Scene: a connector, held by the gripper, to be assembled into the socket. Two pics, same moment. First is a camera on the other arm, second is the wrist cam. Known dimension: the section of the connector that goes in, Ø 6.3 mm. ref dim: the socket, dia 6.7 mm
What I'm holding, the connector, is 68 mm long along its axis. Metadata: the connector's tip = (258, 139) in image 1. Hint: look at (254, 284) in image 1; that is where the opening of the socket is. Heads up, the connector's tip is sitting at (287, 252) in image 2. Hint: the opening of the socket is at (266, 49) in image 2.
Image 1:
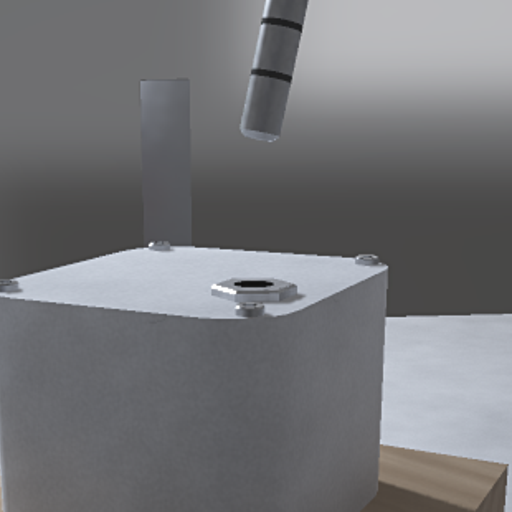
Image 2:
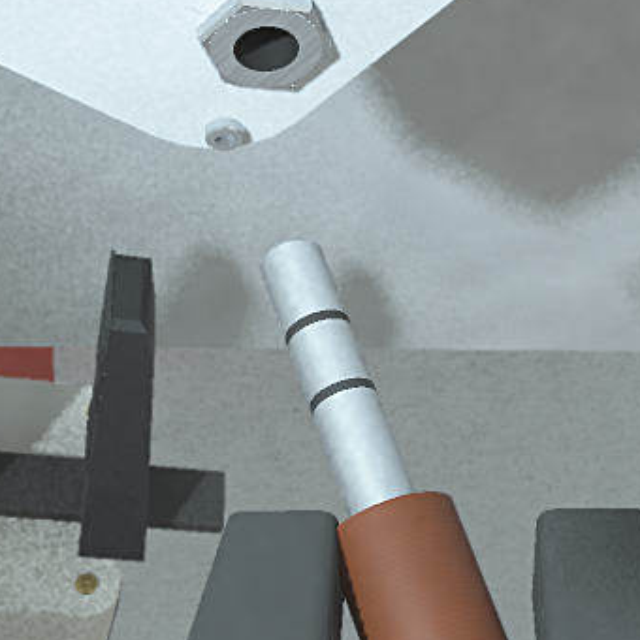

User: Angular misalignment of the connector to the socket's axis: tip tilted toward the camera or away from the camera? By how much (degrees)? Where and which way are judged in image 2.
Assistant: away, 1 degree
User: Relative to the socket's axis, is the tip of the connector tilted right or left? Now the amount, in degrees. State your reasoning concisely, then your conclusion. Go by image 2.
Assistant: Tip at (287, 252)
30 mm back along its center line: (390, 524)
If it were straight, that would be at (317, 542)
The difference has a component of 73.8 px right
At about 11.2 px/mm, that's 73.8 / 11.2 = 6.6 mm
Its rear end leans asin(6.6 / 30) = 13° that way, so its tip points left
So: left, 13 degrees
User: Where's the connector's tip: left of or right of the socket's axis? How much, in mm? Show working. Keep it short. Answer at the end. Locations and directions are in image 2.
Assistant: Tip at (287, 252), socket at (266, 49)
Gap along the axis ≈ 23.1 mm
Pushed straight in, it lands at (267, 59)
Its miss has a component of 0.7 px right
Scale that way ≈ 9.81 px/mm
Offset = 0.7 / 9.81 = 0.1 mm
So: right, 0.1 mm
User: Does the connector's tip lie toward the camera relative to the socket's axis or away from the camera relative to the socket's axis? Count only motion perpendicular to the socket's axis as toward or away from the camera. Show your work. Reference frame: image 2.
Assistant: Image 2: tip at (287, 252), socket at (266, 49)
Image 1: tip at (258, 139), socket at (254, 284)
Let g be the gap along the axis, d the offset away from image 2's camera, and s the offset to the right in image 2
s ≈ 0.1 mm
In image 2 it looks 18.5 mm out along the axis: 0.76 g + 0.65 d = 18.5
In image 1 it looks 22.4 mm out along the axis: 0.98 g - 0.17 d + 0.06 s = 22.4
Solving: g = 23.1 mm, d = 1.4 mm
So: away
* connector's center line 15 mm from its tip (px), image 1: (279, 39)
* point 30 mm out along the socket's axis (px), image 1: (255, 92)
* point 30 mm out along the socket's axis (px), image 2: (292, 307)
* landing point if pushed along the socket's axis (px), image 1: (257, 285)
